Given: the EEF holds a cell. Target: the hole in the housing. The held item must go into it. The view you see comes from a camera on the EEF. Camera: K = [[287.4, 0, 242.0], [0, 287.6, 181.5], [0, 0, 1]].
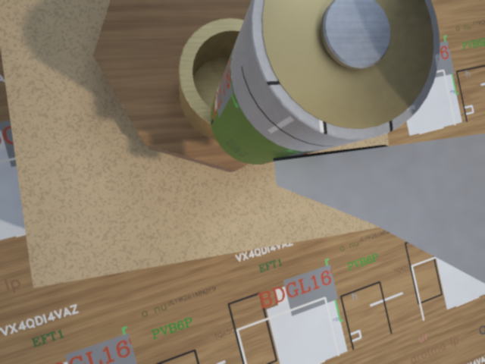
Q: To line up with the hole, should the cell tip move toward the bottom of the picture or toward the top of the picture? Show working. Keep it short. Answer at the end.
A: Leading end at (255, 119), hole at (236, 74)
Gap along the axis ≈ 7.4 mm
Pushed straight in, it lands at (250, 123)
Its miss has a component of 47.9 px toward the bottom of the picture
Scale that way ≈ 2.58 px/mm
Offset = 47.9 / 2.58 = 18.6 mm
So: Up
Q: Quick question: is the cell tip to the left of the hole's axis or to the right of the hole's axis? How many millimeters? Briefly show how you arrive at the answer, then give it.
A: Leading end at (255, 119), hole at (236, 74)
Gap along the axis ≈ 7.4 mm
Pushed straight in, it lands at (250, 123)
Its miss has a component of 13.9 px to the right
Scale that way ≈ 2.53 px/mm
Offset = 13.9 / 2.53 = 5.5 mm
So: Right, 5.5 mm
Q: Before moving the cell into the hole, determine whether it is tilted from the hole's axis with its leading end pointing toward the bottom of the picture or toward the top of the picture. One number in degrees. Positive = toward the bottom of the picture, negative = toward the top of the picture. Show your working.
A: Leading end at (255, 119)
50 mm back along its center line: (320, 62)
If it were straight, that would be at (320, 63)
The difference has a component of 1.2 px toward the top of the picture
At about 5.17 px/mm, that's 1.2 / 5.17 = 0.2 mm
Its rear end leans asin(0.2 / 50) = 0° that way
So: 0
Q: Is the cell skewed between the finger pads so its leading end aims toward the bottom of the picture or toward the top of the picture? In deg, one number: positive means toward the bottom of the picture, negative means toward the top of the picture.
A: 0
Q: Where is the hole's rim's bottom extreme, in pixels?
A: (236, 118)
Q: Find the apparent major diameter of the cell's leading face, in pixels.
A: 92 px
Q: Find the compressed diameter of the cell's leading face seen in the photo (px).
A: 86 px
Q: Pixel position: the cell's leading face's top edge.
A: (255, 74)
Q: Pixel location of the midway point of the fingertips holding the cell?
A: (272, 96)
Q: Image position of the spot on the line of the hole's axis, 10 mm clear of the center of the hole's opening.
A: (242, 64)
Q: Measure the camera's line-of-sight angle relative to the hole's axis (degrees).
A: 23 deg
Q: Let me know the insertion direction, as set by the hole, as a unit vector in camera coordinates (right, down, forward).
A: [-0.21, 0.00, 0.98]
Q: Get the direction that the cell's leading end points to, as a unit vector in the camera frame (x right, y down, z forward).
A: [-0.21, 0.01, 0.98]
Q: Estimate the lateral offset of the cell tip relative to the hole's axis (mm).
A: 19.3 mm
